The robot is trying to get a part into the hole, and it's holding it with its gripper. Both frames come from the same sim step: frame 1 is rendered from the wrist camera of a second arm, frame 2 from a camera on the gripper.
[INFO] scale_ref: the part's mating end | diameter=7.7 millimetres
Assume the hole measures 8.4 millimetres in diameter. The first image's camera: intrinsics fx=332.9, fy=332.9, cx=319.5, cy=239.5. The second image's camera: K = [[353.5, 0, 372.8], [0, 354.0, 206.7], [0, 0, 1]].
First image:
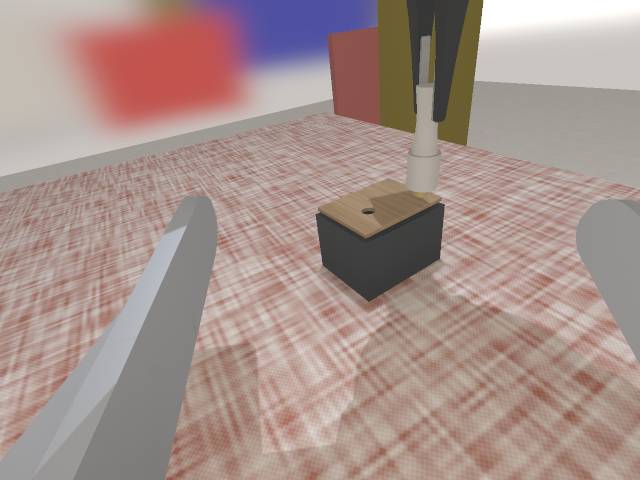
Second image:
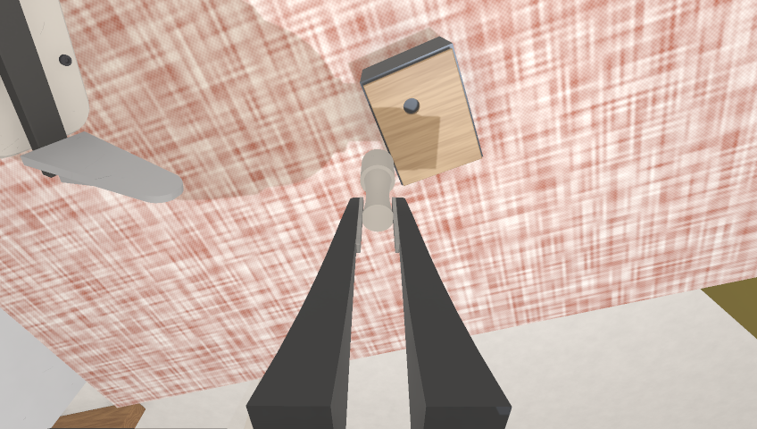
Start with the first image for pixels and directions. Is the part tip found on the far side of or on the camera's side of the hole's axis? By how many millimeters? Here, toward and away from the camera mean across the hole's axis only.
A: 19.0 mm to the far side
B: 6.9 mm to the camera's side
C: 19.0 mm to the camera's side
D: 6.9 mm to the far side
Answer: B
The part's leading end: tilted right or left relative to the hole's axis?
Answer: Left
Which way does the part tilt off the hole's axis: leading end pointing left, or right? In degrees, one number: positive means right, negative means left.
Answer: -2
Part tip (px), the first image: (420, 194)
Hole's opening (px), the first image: (368, 210)
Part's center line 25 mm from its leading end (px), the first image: (424, 149)
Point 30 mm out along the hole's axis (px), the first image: (366, 162)
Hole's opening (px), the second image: (411, 106)
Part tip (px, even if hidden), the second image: (377, 159)
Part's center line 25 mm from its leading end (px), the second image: (377, 182)
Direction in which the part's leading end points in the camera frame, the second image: [0.01, -0.53, 0.85]
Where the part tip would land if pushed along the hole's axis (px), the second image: (377, 150)
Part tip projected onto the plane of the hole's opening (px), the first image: (419, 215)
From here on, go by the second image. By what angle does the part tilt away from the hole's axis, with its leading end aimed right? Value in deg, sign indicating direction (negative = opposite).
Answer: 0
